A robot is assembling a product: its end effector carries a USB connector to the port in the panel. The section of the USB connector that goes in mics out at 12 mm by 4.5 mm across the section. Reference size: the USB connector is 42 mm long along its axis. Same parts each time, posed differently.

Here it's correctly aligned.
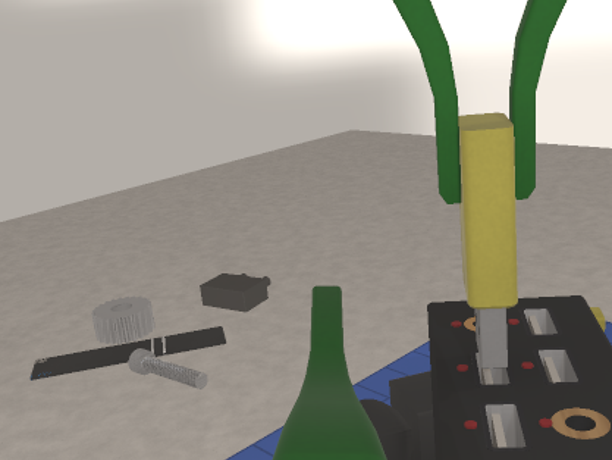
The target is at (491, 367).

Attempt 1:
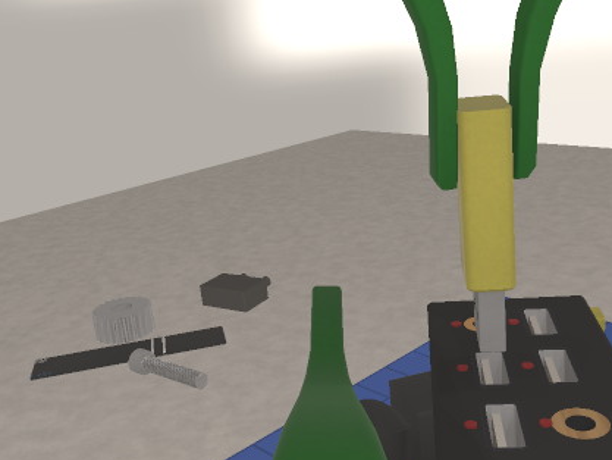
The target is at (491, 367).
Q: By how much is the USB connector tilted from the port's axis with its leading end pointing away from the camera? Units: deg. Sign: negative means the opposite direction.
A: 0
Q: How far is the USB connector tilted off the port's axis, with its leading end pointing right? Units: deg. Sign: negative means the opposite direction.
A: 0
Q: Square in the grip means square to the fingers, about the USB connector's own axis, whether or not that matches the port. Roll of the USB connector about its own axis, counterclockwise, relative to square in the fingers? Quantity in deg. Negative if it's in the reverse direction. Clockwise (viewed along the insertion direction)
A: -19

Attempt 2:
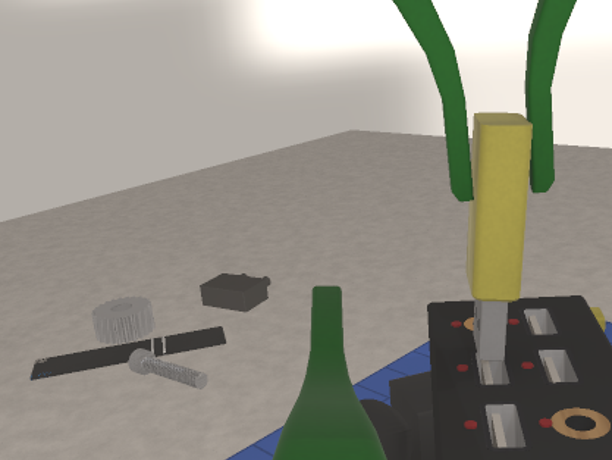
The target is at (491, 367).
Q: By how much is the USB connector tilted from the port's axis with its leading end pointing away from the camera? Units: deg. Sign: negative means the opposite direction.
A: -2
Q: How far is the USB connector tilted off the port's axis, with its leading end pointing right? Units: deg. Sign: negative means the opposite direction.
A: -5
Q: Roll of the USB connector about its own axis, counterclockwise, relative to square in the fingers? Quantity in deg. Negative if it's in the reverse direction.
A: 0

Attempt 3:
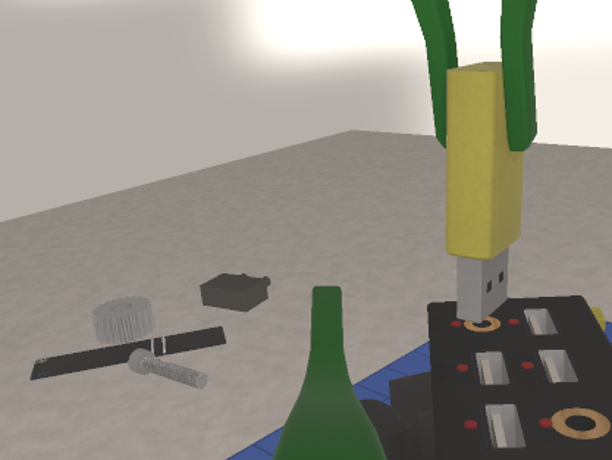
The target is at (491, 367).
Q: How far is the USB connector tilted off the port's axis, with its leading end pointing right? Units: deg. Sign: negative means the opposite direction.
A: -3
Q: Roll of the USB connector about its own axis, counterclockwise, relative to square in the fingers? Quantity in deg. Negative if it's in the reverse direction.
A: 0

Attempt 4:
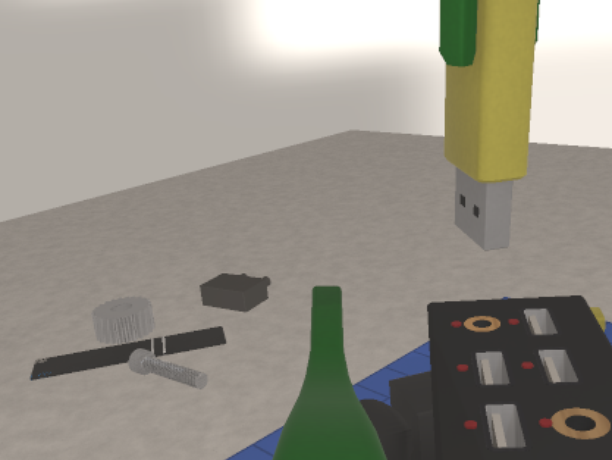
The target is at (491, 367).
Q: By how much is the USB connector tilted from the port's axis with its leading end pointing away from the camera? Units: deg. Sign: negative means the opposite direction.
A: +5
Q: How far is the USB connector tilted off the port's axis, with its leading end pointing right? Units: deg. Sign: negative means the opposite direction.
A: -4
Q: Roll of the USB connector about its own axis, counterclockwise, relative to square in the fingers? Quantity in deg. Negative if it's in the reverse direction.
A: -27

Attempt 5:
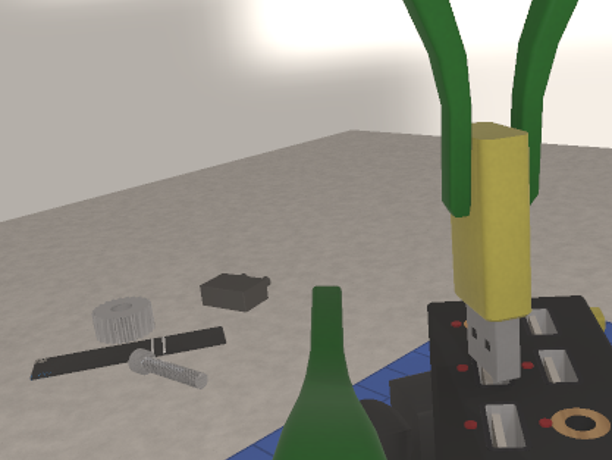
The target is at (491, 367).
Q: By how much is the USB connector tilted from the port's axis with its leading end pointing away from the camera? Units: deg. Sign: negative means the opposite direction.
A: 0
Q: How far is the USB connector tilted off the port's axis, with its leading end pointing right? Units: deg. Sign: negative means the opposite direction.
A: 0
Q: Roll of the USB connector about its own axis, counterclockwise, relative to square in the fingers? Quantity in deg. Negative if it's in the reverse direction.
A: 0
